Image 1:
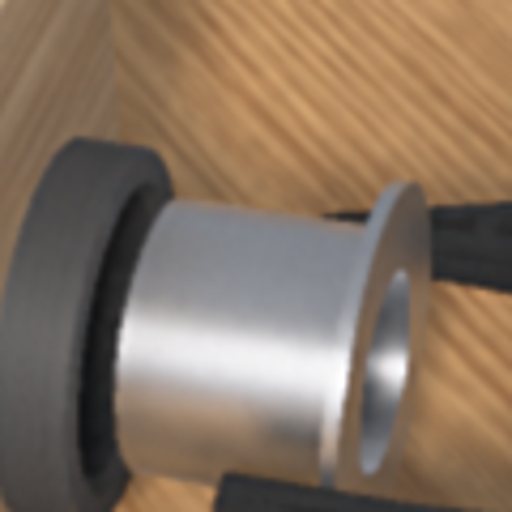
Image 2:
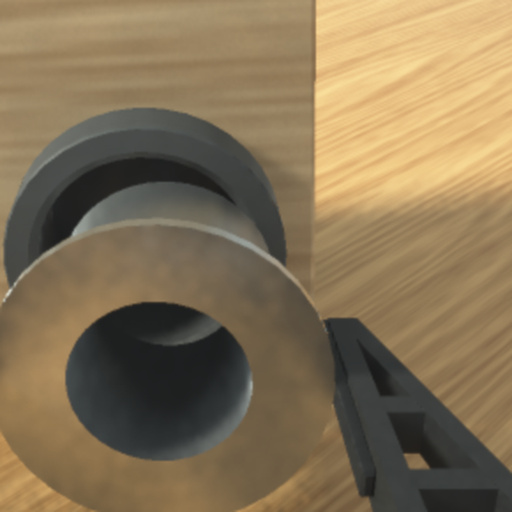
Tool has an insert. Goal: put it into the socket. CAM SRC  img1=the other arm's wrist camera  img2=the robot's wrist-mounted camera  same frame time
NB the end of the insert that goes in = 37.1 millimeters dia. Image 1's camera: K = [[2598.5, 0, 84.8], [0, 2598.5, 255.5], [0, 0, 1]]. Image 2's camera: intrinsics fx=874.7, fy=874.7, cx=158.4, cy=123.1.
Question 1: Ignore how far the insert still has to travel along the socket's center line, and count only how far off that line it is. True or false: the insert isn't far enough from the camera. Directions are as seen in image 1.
False

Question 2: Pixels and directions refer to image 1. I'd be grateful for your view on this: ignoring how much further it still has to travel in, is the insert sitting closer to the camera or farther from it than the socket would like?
farther

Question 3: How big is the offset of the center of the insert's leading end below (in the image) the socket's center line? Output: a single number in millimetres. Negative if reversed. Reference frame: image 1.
-1.3

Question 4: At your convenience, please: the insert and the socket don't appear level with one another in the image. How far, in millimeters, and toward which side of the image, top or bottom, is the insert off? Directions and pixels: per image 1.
Toward the top, 1.3 mm

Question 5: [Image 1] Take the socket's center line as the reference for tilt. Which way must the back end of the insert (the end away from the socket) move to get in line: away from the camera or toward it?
Away from the camera

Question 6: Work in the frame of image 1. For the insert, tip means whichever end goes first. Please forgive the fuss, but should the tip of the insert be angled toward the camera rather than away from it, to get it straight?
Yes
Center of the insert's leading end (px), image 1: (161, 335)
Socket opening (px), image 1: (125, 339)
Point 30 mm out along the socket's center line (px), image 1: (349, 376)
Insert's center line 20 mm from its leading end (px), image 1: (308, 360)
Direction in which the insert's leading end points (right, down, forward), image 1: [-0.94, -0.15, 0.30]
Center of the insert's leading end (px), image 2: (167, 279)
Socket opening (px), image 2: (144, 260)
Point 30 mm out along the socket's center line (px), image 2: (138, 360)
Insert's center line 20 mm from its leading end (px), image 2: (161, 343)
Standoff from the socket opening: 3.8 mm
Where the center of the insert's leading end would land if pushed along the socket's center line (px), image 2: (167, 268)
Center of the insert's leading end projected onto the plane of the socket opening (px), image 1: (134, 330)
